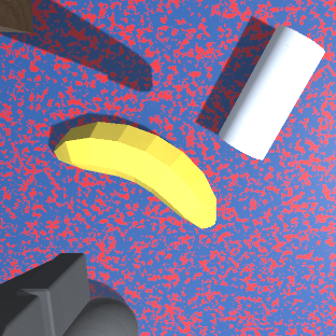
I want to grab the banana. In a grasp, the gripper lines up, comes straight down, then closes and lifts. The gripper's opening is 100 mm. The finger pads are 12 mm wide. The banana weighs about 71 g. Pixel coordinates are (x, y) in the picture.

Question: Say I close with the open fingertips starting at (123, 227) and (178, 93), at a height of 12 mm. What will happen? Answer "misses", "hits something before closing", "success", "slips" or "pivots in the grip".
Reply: success
